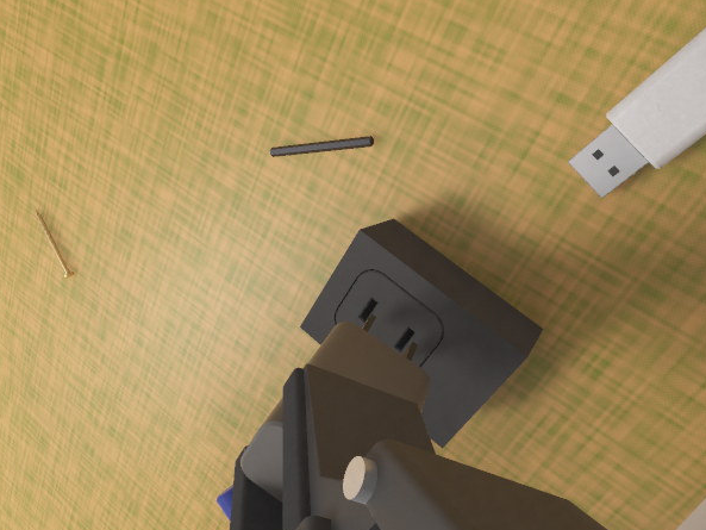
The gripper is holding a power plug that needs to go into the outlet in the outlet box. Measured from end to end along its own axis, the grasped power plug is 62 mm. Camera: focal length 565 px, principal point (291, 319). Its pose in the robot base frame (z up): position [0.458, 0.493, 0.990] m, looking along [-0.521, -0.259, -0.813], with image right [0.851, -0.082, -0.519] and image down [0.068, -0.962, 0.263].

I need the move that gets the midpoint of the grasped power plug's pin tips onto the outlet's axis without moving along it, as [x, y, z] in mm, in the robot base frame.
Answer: [-2.4, 2.0, 0.0]
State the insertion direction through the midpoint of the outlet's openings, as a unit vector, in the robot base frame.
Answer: [0.00, 0.00, -1.00]
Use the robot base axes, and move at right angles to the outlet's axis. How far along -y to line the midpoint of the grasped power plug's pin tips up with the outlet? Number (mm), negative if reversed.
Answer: -2
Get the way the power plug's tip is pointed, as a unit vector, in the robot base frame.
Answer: [-0.16, 0.12, -0.98]
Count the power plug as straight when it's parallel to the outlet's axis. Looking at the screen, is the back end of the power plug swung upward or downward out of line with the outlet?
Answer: downward
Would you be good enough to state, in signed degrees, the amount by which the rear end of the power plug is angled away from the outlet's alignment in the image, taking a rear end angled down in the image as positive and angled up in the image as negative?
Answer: +6°
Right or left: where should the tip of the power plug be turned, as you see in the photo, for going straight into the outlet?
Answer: right
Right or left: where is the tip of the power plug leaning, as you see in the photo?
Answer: left
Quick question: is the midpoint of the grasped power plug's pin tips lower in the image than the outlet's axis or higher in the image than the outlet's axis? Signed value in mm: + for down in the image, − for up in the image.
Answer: +2
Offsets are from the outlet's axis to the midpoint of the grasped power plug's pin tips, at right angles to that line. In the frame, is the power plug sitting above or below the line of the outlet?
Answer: Below
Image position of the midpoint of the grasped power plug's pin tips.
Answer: (388, 337)
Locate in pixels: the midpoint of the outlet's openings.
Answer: (386, 324)
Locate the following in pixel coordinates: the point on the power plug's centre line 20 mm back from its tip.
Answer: (370, 373)
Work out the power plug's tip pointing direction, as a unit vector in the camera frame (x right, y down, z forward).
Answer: [0.36, -0.39, 0.85]
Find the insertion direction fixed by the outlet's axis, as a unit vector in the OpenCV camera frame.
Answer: [0.52, -0.26, 0.81]
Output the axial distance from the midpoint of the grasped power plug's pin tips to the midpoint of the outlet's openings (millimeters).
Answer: 4 mm
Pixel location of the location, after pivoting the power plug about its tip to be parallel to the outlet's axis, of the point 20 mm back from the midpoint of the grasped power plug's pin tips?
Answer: (356, 362)
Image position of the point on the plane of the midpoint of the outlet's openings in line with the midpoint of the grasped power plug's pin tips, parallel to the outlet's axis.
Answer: (394, 332)
